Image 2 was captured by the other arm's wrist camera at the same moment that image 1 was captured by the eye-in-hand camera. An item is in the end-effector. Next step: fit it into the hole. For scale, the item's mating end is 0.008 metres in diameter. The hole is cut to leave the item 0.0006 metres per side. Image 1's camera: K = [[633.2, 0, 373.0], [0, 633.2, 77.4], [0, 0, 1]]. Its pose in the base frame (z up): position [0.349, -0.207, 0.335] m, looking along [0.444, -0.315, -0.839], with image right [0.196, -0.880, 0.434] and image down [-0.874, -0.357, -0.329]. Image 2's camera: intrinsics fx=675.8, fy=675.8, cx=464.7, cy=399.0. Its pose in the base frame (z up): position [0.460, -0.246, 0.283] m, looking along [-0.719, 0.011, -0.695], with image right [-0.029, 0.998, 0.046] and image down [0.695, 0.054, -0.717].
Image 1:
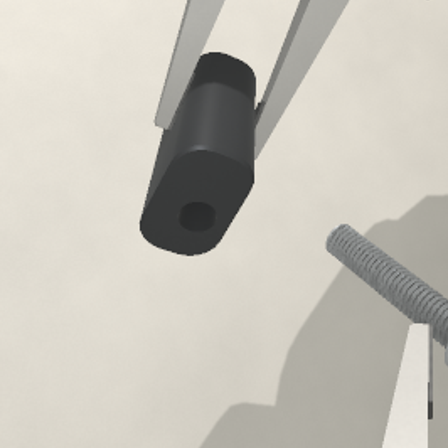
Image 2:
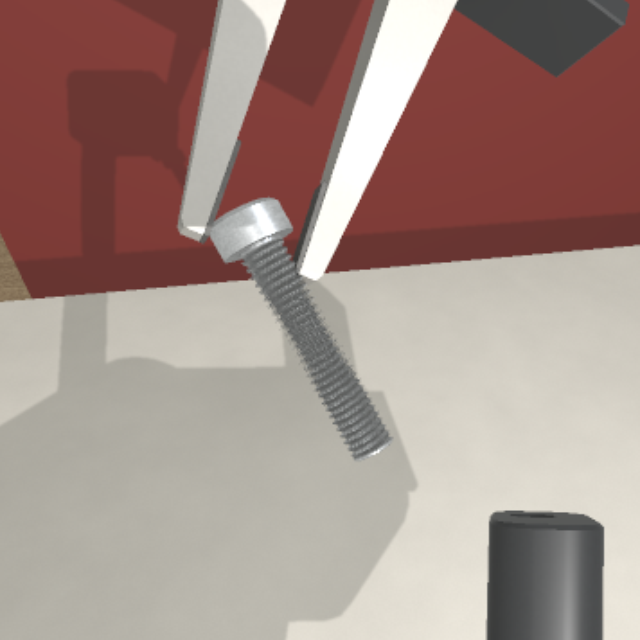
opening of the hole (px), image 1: (197, 217)
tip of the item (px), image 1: (337, 237)
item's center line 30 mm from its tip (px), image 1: (430, 311)
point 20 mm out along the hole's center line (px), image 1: (189, 277)
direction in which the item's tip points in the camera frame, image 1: [-0.67, -0.33, 0.66]
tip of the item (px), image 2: (374, 450)
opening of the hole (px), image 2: (532, 515)
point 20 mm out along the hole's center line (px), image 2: (534, 413)
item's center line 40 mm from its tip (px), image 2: (257, 241)
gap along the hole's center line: 12 mm
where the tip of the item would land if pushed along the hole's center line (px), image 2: (371, 517)
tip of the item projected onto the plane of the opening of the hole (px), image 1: (332, 206)
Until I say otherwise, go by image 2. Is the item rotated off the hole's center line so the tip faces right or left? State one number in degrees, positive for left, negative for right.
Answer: -29
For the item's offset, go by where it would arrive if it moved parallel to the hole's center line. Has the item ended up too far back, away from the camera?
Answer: No
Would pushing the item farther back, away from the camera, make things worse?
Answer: No
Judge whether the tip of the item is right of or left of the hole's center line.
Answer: left
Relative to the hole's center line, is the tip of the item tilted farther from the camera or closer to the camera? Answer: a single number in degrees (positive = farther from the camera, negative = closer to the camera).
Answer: 18
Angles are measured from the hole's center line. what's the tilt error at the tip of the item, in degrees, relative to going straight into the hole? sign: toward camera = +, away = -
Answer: -18°
